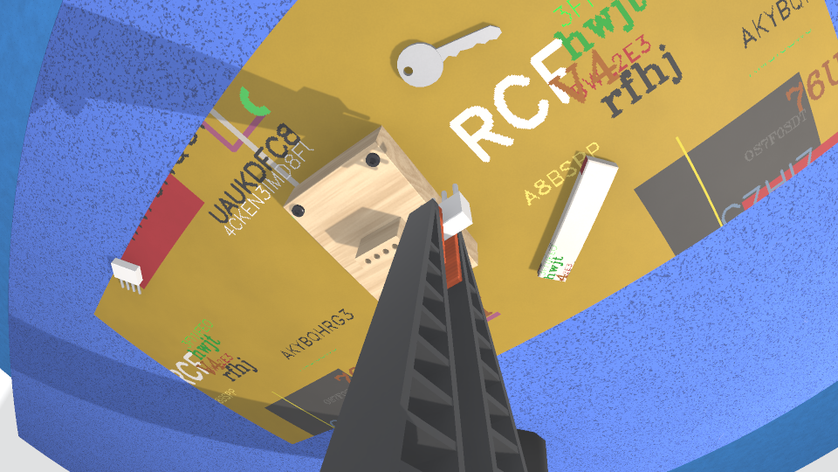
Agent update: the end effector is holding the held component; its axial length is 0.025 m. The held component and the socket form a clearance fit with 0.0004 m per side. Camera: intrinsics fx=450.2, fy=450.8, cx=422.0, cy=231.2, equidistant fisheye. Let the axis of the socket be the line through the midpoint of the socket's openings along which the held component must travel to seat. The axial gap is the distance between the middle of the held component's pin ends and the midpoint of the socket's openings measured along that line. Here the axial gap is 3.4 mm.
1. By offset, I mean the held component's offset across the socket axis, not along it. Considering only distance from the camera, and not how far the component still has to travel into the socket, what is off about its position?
It is too close to the camera
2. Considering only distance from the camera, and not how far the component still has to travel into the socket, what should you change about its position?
Move it farther from the camera
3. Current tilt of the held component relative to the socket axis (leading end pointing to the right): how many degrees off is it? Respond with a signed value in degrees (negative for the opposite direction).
-4
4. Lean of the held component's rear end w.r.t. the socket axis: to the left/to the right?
right
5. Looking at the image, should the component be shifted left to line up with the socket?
Yes
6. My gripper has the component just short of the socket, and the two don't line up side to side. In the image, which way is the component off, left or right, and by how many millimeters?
Right, 18.5 mm
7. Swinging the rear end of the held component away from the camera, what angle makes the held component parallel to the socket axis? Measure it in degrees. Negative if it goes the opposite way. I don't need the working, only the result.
3
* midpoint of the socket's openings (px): (380,254)
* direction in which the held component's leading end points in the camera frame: [0.00, -0.56, 0.83]
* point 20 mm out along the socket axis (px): (373,286)
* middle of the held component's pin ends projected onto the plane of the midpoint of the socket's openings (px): (438,191)
